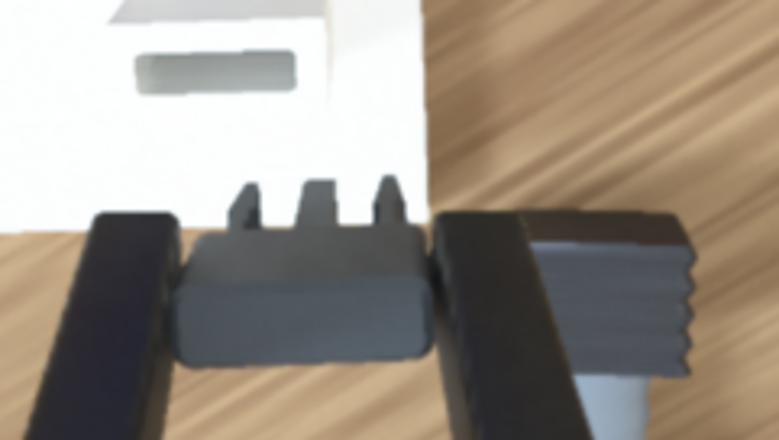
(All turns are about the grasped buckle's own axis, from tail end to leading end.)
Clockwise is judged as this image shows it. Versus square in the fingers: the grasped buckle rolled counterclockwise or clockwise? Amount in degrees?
counterclockwise, 3.8 degrees

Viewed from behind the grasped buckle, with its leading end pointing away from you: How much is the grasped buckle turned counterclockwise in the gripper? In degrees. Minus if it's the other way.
3.8
